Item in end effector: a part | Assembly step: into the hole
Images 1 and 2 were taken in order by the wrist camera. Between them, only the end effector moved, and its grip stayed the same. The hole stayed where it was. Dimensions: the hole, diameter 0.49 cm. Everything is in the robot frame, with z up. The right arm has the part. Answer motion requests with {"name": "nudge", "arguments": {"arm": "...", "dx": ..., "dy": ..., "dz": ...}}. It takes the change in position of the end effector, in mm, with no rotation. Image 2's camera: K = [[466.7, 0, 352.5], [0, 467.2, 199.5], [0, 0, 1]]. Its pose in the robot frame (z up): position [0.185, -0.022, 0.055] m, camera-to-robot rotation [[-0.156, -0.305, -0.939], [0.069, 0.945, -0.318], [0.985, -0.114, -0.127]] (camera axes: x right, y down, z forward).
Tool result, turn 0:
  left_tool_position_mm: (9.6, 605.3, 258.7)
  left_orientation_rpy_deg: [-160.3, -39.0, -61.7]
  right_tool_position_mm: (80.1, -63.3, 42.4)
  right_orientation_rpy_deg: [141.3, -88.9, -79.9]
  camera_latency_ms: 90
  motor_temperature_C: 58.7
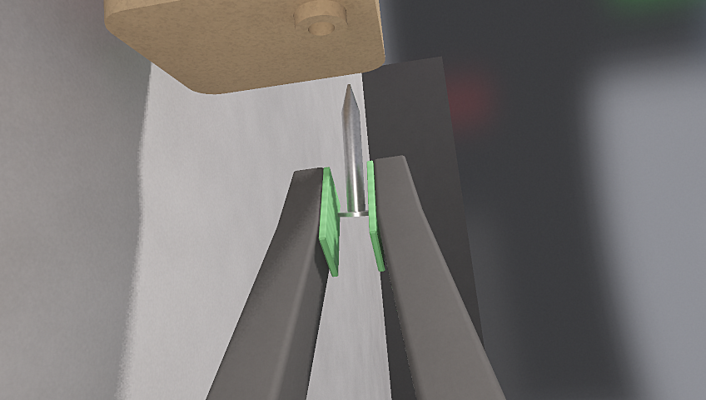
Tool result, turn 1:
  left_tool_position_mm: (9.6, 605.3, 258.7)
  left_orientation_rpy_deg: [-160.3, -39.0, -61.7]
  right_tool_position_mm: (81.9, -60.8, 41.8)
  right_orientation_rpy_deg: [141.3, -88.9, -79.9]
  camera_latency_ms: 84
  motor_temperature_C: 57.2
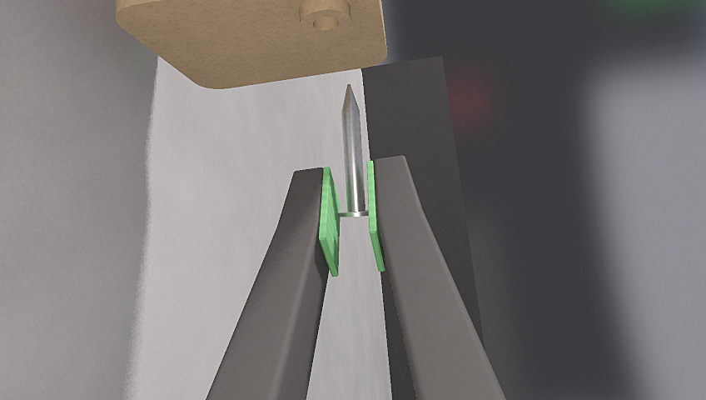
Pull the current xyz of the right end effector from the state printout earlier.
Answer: (81.9, -60.8, 41.8)

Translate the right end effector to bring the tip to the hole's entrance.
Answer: {"name": "nudge", "arguments": {"arm": "right", "dx": 23.7, "dy": 1.5, "dz": -0.5}}
